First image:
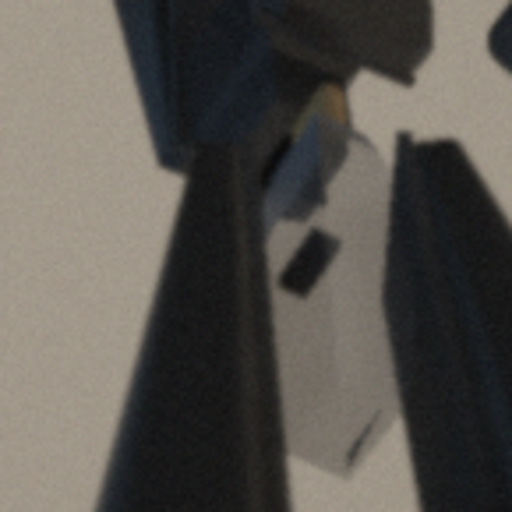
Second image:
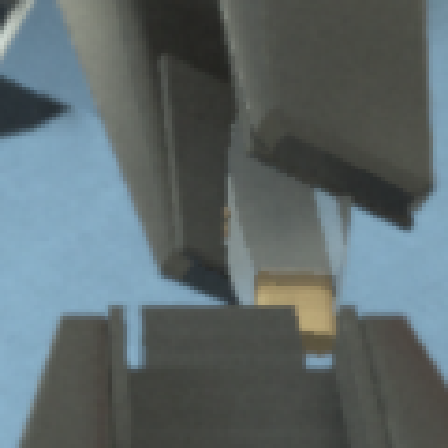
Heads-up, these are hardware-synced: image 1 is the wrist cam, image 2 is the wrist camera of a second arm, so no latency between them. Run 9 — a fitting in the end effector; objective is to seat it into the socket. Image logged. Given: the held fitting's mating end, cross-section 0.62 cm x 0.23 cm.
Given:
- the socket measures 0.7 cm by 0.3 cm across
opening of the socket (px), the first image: (282, 162)
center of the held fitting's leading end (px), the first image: (317, 113)
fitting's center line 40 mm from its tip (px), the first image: (341, 413)
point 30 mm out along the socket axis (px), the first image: (312, 414)
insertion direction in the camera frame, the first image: [0.01, -0.59, 0.80]
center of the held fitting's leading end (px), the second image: (297, 343)
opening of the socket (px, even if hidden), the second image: (214, 344)
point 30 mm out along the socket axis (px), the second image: (190, 139)
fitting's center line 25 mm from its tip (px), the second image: (287, 196)
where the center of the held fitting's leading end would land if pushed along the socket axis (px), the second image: (297, 347)
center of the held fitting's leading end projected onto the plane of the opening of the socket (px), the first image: (316, 109)

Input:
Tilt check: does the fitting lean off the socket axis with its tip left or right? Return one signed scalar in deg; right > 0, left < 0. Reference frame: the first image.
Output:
2.1

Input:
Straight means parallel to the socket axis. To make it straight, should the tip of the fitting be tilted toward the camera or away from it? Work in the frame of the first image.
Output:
The tip should be tilted 7.7° toward the camera.

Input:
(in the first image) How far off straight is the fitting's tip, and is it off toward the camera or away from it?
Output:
7.7°, away from the camera

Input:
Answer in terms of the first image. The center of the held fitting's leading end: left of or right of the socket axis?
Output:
right

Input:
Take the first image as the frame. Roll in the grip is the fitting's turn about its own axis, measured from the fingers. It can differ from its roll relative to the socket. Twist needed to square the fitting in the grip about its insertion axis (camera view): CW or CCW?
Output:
CCW

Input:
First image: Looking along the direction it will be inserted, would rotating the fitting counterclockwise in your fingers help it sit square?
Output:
Yes

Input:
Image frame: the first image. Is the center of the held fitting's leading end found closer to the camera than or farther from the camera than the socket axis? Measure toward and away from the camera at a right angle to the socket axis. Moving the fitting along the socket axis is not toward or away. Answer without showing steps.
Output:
closer

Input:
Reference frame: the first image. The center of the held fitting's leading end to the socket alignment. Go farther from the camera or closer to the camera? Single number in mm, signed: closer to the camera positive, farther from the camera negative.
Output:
-5

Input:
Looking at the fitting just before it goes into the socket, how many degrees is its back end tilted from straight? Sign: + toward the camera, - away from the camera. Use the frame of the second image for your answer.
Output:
-7.1°

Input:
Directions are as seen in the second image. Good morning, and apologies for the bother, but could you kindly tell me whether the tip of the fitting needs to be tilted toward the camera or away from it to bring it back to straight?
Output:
Away
